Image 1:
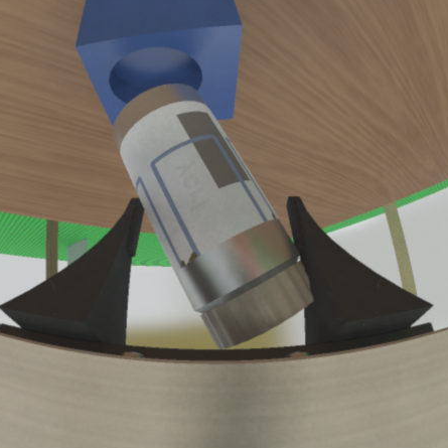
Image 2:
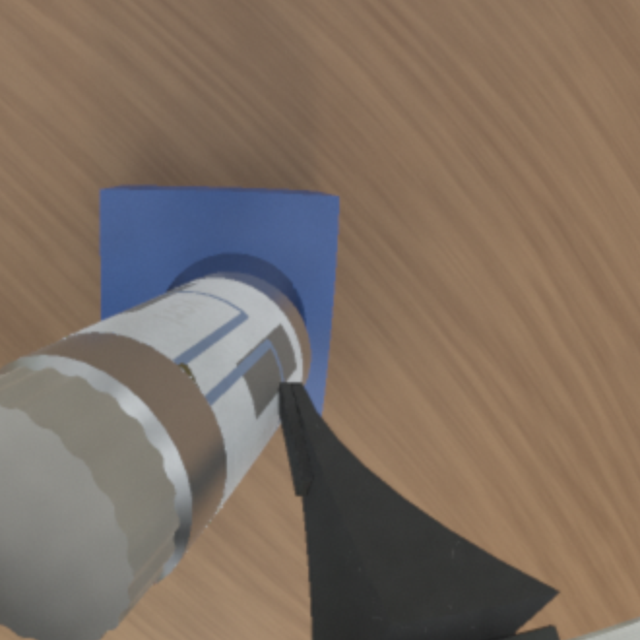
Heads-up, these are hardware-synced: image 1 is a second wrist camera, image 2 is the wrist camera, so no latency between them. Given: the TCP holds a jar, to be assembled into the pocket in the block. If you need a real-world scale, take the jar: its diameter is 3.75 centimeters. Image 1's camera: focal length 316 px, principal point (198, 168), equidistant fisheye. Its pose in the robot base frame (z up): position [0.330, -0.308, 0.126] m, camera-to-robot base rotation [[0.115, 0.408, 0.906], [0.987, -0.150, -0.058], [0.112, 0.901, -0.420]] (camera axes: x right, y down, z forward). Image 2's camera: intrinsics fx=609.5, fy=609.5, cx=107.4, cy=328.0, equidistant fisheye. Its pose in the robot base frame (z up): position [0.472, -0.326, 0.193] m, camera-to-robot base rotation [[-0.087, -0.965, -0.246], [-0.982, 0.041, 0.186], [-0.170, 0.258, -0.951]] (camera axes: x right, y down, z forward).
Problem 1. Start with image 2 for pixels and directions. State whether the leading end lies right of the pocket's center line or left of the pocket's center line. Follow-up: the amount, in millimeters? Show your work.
Leading end at (235, 349), pocket at (231, 327)
Gap along the axis ≈ 18.3 mm
Pushed straight in, it lands at (233, 329)
Its miss has a component of 1.2 px right
Scale that way ≈ 3.76 px/mm
Offset = 1.2 / 3.76 = 0.3 mm
Answer: Right, 0.3 mm

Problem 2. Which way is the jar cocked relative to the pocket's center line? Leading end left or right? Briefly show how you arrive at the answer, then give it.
Leading end at (235, 349)
50 mm back along its center line: (137, 429)
If it were straight, that would be at (244, 440)
The difference has a component of 106.8 px left
At about 6.15 px/mm, that's 106.8 / 6.15 = 17.4 mm
Its tail end leans asin(17.4 / 50) = 20° that way, so its leading end points right
Answer: Right

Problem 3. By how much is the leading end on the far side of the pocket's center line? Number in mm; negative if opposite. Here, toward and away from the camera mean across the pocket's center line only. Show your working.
Image 2: leading end at (235, 349), pocket at (231, 327)
Image 1: leading end at (156, 116), pocket at (155, 81)
Let g be the gap along the axis, d the offset away from image 2's camera, and s the offset to the right in image 2
s ≈ 0.3 mm
In image 2 it looks 5.1 mm out along the axis: 0.26 g + 0.97 d = 5.1
In image 1 it looks 13.6 mm out along the axis: 0.75 g - 0.64 d + 0.17 s = 13.6
Solving: g = 18.4 mm, d = 0.3 mm
Answer: 0.3
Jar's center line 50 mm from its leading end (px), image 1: (217, 228)
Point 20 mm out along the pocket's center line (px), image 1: (157, 120)
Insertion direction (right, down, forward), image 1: [-0.11, -0.90, 0.42]
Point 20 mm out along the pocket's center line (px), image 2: (234, 349)
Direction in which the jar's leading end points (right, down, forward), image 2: [0.50, -0.24, 0.83]
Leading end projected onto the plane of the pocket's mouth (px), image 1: (154, 81)
